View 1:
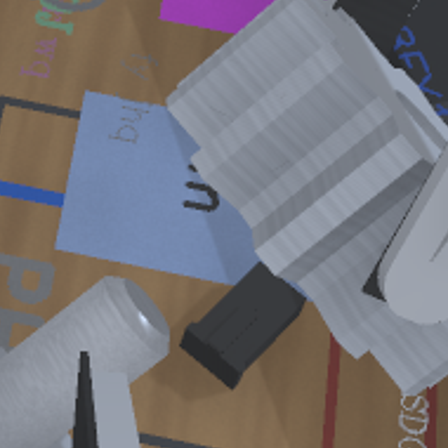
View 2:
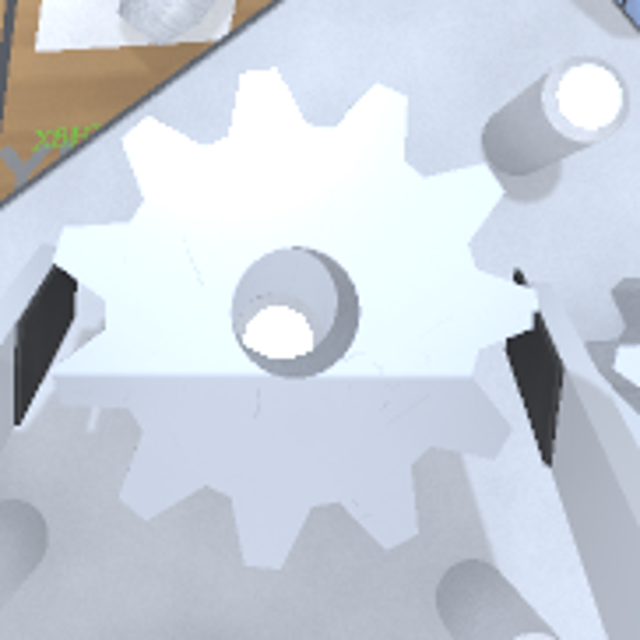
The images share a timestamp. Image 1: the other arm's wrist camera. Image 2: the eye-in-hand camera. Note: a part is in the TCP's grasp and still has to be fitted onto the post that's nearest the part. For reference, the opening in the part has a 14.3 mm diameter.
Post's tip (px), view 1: [147, 307]
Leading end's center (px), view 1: [298, 235]
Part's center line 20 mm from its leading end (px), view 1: [412, 144]
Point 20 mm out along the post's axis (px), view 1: [258, 220]
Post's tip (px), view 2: [278, 341]
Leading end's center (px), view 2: [282, 301]
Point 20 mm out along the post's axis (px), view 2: [281, 346]
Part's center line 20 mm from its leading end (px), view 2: [293, 310]
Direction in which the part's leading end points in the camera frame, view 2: [-0.07, 0.13, 0.99]
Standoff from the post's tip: 22.6 mm
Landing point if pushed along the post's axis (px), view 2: [278, 301]
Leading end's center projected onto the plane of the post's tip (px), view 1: [172, 332]
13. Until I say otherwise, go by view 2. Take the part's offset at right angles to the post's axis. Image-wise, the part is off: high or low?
High
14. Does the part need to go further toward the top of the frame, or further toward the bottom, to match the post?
Further toward the bottom
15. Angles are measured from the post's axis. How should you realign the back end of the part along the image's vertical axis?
Tilt it up
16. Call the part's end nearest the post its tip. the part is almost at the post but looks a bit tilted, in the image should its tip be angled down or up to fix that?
its tip should be angled down.
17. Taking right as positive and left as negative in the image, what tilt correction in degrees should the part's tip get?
2°
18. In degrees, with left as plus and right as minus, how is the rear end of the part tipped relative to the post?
-2°
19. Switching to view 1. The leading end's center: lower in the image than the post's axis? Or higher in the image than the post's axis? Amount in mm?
Lower, 5.0 mm
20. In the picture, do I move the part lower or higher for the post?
Move it higher in the picture.
